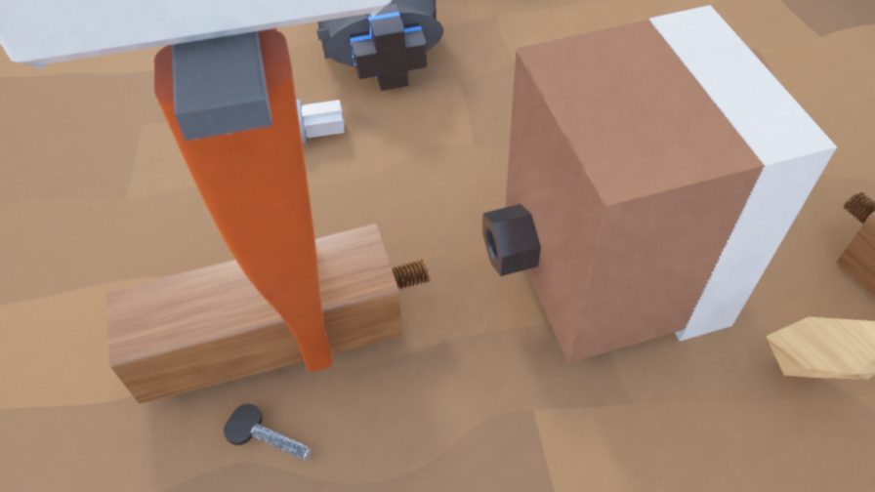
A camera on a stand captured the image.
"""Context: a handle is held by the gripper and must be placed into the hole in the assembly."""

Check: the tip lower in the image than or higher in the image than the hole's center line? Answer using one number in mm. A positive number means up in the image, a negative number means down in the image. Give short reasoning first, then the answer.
Tip at (426, 270), hole at (491, 244)
Gap along the axis ≈ 20.1 mm
Pushed straight in, it lands at (487, 254)
Its miss has a component of 8.7 px down in the image
Scale that way ≈ 3.2 px/mm
Offset = 8.7 / 3.2 = 2.7 mm
Final answer: -2.7
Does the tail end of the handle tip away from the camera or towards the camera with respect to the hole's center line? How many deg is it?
2° towards
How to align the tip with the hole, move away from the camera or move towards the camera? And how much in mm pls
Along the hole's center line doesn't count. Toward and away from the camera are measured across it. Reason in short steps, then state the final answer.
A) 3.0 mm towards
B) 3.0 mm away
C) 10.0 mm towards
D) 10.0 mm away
Tip at (426, 270), hole at (491, 244)
Gap along the axis ≈ 20.1 mm
Pushed straight in, it lands at (487, 254)
Its miss has a component of 6.8 px away from the camera
Scale that way ≈ 0.68 px/mm
Offset = 6.8 / 0.68 = 10.0 mm
Final answer: C
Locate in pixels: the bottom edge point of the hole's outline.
(495, 259)
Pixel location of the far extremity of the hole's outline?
(488, 245)
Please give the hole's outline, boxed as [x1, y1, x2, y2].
[486, 229, 496, 259]
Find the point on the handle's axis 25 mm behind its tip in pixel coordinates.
(349, 290)
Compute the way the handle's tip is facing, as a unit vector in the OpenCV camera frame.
[0.95, -0.24, 0.19]
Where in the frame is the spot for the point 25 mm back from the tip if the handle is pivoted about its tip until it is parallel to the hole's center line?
(349, 290)
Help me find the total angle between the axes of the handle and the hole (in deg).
2
